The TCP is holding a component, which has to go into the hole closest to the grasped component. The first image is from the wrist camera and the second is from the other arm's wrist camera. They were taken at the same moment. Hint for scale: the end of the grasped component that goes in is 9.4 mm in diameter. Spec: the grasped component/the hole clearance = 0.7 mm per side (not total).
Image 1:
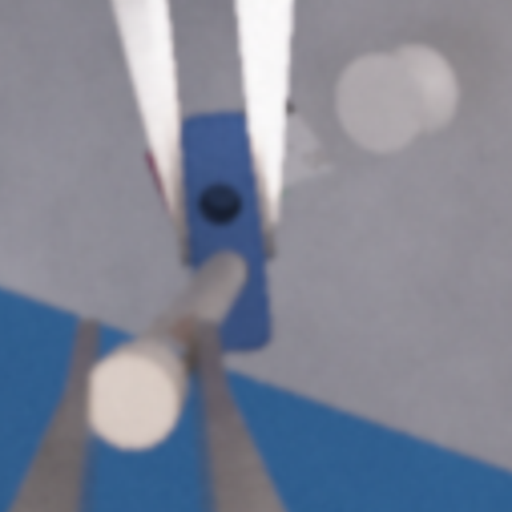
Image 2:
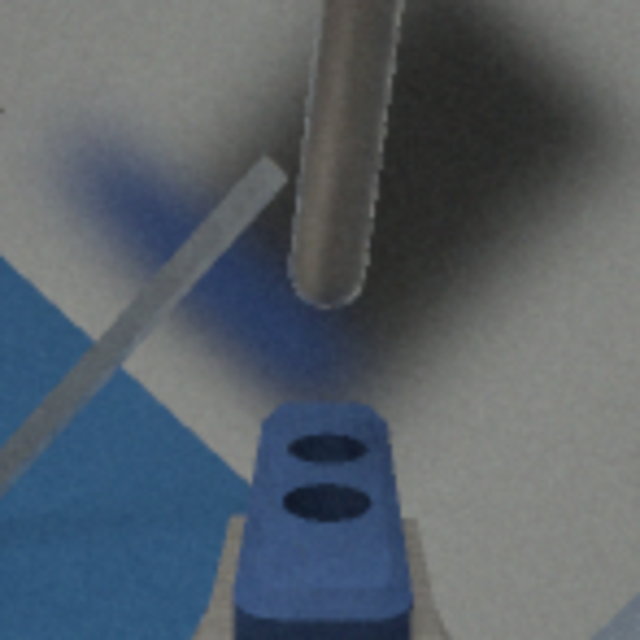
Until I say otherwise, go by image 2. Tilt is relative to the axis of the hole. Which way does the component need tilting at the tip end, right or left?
Right
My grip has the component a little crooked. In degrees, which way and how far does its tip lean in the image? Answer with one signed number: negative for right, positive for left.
6°
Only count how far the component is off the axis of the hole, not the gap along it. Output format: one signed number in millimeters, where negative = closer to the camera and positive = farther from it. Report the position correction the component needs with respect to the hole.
4
